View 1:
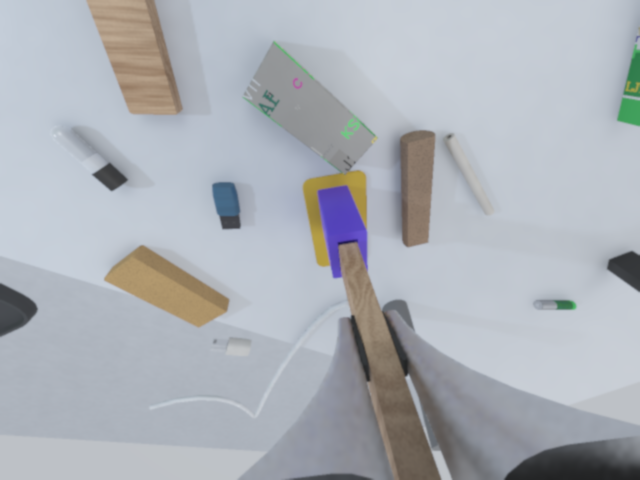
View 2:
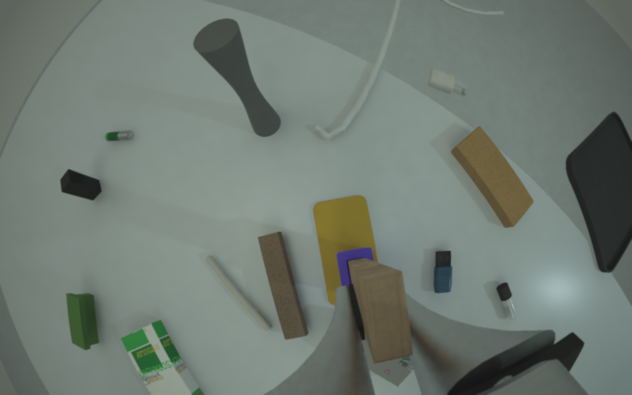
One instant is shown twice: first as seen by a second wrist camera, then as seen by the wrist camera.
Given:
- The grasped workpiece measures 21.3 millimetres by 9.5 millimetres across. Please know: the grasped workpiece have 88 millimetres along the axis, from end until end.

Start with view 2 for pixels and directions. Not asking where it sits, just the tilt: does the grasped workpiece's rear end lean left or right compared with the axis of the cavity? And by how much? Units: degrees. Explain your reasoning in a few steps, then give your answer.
Tip at (359, 277)
50 mm back along its center line: (369, 293)
If it were straight, that would be at (369, 292)
The difference has a component of 0.1 px right
At about 2.69 px/mm, that's 0.1 / 2.69 = 0.0 mm
Its rear end leans asin(0.0 / 50) = 0° that way
So: 0 deg
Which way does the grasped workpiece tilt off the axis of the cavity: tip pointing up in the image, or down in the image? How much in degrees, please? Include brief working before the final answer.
Tip at (359, 277)
50 mm back along its center line: (369, 293)
If it were straight, that would be at (369, 292)
The difference has a component of 0.3 px down in the image
At about 2.63 px/mm, that's 0.3 / 2.63 = 0.1 mm
Its rear end leans asin(0.1 / 50) = 0° that way
So: 0 deg
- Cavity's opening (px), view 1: (348, 256)
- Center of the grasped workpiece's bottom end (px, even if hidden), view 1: (348, 257)
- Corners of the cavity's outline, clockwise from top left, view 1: (337, 242), (357, 238), (359, 268), (340, 271)
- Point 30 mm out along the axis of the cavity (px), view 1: (362, 303)
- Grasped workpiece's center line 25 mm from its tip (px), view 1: (359, 296)
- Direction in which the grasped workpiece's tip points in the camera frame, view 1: [-0.10, -0.61, 0.79]
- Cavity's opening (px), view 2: (358, 277)
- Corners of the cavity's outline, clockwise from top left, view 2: (346, 260), (364, 257), (370, 294), (352, 298)
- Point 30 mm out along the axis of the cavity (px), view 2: (363, 285)
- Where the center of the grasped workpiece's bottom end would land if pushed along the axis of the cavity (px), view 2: (359, 277)
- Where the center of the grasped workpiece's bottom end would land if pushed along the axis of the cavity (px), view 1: (348, 256)
